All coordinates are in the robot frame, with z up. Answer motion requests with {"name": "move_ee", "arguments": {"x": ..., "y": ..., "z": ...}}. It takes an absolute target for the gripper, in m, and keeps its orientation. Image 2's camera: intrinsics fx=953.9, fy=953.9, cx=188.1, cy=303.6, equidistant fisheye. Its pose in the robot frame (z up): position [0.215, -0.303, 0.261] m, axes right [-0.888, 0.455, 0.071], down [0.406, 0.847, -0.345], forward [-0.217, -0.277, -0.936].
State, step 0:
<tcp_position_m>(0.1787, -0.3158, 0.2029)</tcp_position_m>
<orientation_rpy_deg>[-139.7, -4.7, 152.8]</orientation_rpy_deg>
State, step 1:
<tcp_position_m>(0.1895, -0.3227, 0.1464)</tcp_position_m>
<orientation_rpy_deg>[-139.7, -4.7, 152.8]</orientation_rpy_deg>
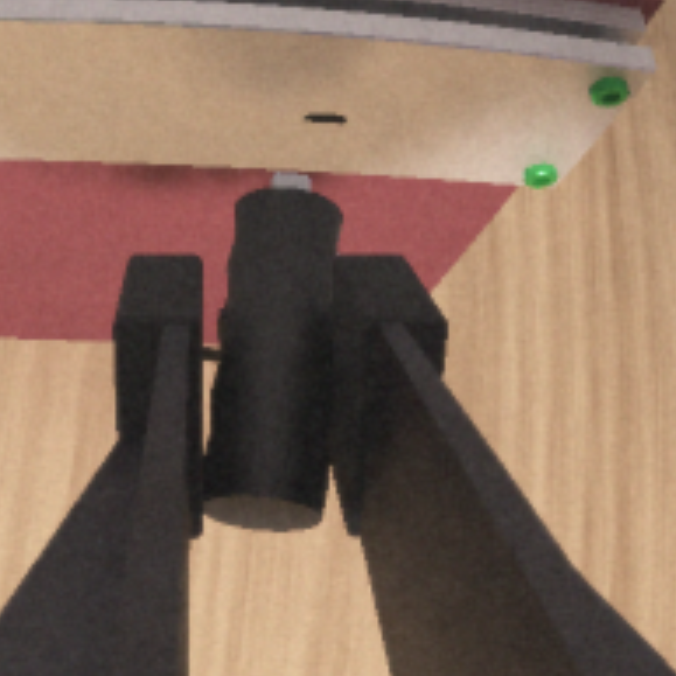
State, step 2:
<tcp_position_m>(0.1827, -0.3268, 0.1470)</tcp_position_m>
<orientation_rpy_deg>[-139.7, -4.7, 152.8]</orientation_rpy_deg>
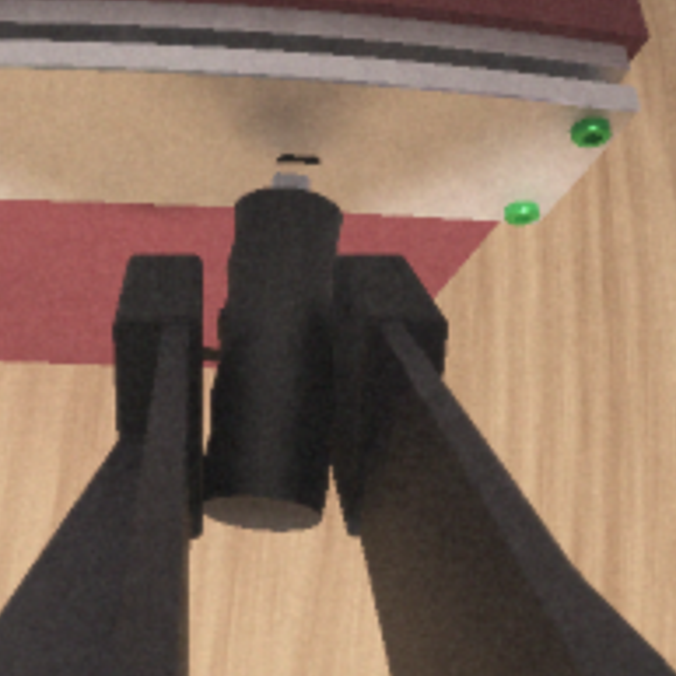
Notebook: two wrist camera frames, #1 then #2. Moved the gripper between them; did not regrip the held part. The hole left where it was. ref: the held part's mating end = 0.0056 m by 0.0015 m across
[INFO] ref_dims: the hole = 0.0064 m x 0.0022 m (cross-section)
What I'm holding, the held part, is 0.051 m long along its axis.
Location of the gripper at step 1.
(0.1895, -0.3227, 0.1464)
